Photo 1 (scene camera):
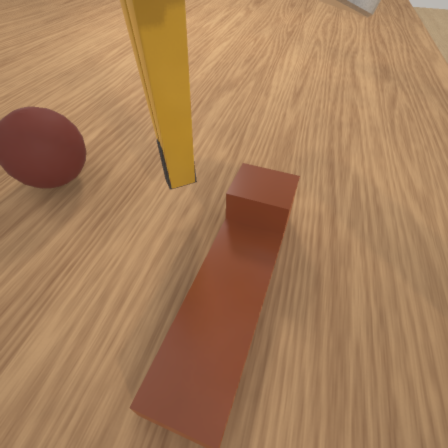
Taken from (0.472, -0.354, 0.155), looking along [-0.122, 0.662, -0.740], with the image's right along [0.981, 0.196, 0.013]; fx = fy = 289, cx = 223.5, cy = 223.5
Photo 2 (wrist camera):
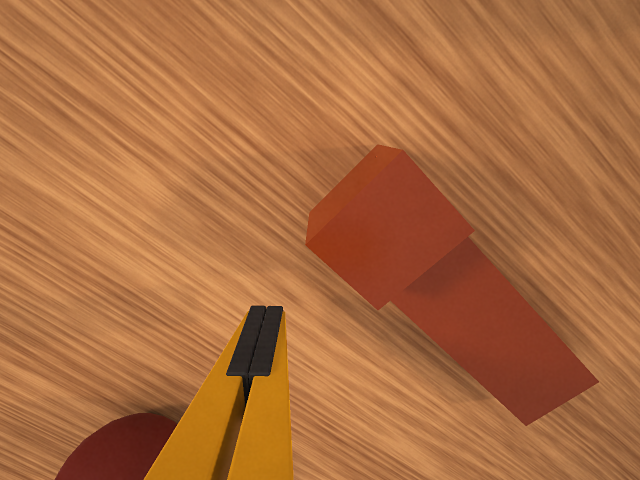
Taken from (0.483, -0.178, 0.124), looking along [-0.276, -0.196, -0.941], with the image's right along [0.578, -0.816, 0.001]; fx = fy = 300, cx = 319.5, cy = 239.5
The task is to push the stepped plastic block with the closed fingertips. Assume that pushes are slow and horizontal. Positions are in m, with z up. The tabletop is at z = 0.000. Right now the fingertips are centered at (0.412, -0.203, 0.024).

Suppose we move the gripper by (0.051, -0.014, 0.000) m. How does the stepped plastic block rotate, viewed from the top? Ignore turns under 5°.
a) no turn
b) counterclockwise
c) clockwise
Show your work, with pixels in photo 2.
The push goes from (268, 326) to (376, 247).
In photo 2, it goes mostly right.
The center of mass is at (445, 287). Projected to the push's height, it's at (457, 301).
The push's line passes above the center of mass.
Pushing right, above the center of mass, turns it clockwise.
Answer: c

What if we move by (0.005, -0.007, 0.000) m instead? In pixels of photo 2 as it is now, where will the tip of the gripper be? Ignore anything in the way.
(289, 326)

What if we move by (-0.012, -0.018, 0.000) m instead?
(290, 366)

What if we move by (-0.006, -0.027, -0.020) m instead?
(316, 336)

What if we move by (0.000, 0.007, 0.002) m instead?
(252, 321)
